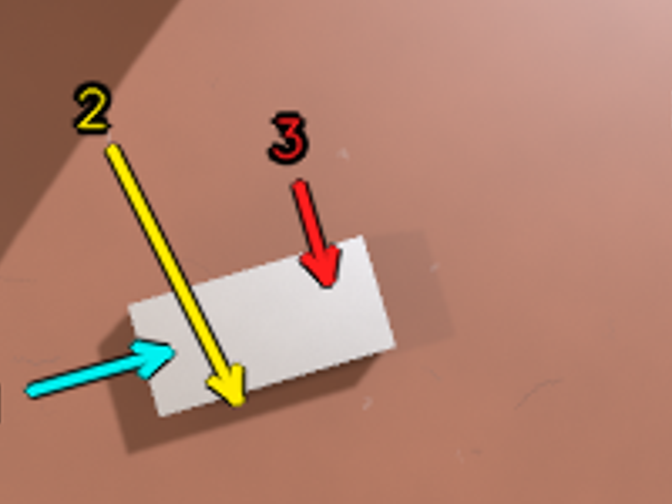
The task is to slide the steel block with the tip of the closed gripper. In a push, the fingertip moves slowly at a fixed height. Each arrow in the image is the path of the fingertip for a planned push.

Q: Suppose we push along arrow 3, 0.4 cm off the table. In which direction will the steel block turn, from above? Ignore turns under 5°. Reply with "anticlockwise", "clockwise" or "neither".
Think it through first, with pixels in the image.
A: The push goes from (299, 185) to (327, 280).
In the image, it goes mostly down.
The center of mass is at (261, 325).
The push's line passes right of the center of mass.
Pushing down, right of the center of mass, turns it clockwise.
Answer: clockwise
